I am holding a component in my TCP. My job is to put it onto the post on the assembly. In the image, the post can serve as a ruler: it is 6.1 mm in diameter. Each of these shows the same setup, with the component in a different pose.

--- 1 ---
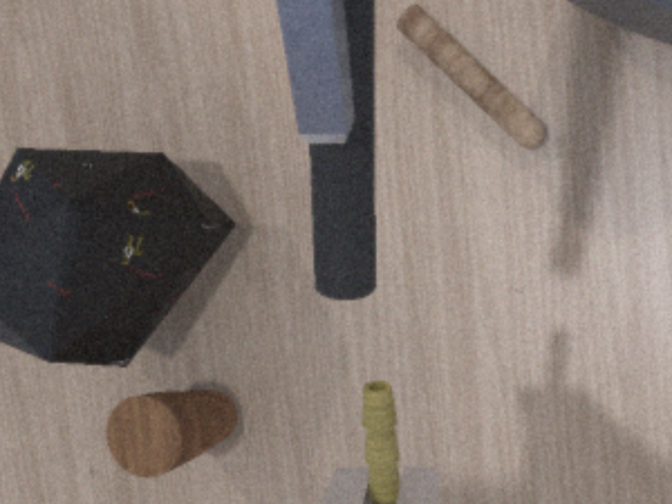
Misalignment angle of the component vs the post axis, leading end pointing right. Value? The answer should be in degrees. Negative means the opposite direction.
-3.6
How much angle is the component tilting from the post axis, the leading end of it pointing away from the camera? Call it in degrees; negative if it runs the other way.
+4.6
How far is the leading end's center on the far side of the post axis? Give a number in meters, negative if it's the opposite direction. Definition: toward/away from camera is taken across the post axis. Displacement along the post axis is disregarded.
-0.0076

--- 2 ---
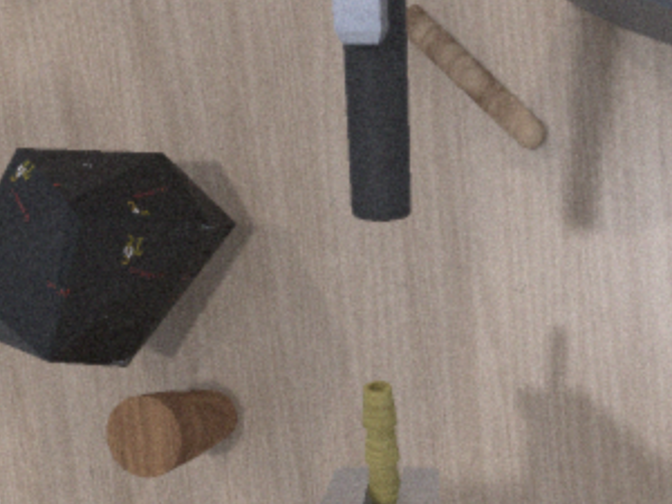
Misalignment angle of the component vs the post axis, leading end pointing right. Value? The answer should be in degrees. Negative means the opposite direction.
-1.8
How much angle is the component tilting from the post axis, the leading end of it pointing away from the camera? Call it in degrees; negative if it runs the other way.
-2.0

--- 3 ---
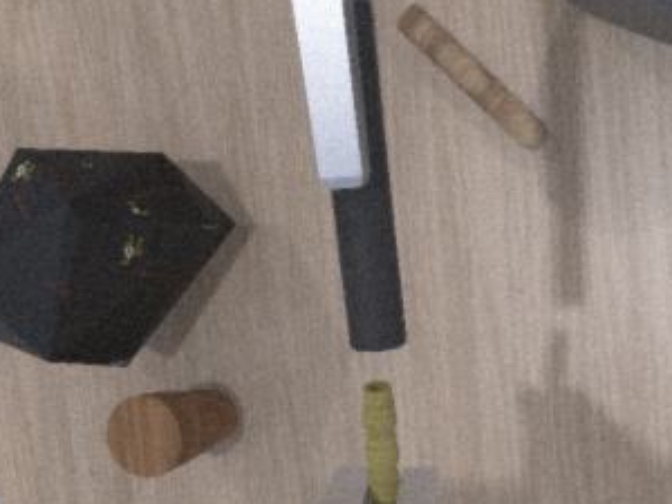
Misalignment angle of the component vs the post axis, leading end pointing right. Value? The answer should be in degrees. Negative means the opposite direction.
+2.2
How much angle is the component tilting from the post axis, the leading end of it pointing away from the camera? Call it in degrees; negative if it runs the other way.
-11.1
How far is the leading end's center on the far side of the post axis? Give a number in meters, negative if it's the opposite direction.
-0.0031

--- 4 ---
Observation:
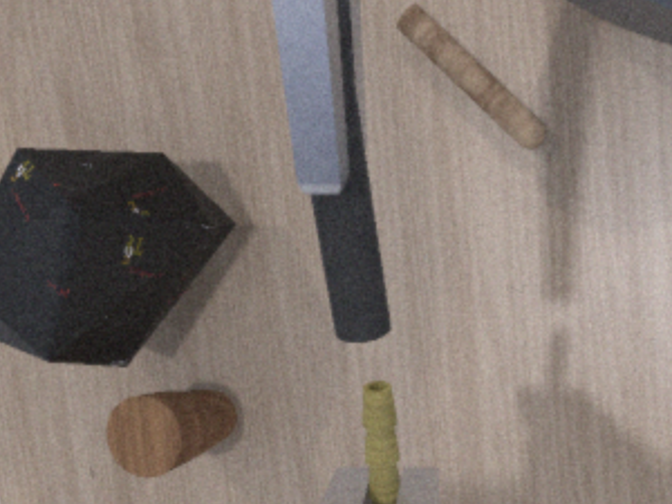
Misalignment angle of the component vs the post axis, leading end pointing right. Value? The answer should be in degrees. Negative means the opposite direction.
+4.3
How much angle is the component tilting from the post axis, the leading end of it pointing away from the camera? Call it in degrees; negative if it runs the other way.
-0.9

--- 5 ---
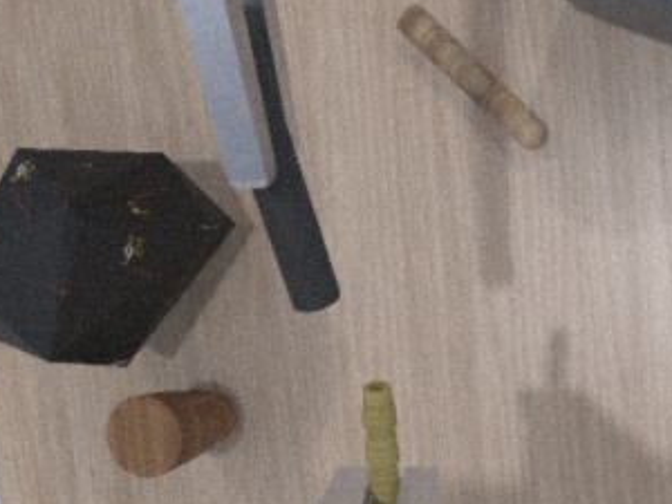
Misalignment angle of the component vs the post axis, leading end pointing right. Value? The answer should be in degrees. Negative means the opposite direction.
+11.4
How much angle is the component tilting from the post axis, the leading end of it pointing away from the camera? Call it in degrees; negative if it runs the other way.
+4.2
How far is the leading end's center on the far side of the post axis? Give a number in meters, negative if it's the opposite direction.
+0.0256

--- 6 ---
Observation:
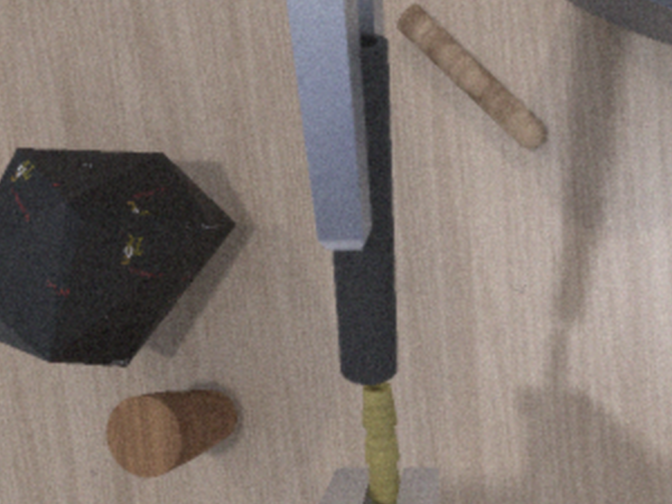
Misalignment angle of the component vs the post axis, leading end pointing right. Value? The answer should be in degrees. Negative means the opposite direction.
-1.5
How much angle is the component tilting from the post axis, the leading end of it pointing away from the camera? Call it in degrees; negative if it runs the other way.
+8.0
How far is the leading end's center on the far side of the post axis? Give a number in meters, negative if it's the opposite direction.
-0.0057
